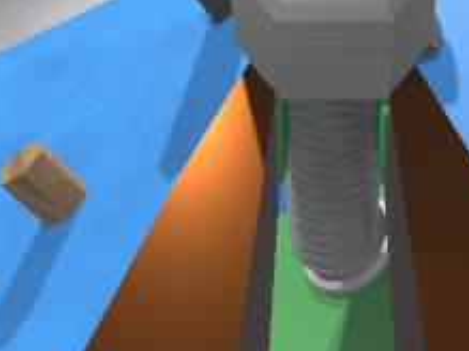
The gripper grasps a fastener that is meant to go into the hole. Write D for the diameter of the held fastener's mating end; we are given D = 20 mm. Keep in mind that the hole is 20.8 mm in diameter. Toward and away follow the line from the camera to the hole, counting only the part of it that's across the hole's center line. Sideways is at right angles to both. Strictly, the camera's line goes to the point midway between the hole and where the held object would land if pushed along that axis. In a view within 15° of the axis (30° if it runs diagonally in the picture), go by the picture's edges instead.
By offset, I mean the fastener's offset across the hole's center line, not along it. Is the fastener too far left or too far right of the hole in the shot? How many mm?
Left, 2.2 mm
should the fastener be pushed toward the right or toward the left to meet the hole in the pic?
toward the right
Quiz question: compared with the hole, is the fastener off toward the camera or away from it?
Toward it
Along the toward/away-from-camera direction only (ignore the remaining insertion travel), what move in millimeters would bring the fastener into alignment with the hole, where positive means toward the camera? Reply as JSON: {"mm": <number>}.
{"mm": -3.1}
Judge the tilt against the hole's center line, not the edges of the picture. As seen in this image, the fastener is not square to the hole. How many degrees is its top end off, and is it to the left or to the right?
24 degrees, to the right
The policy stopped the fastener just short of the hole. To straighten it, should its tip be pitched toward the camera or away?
Its tip should be pitched toward the camera.
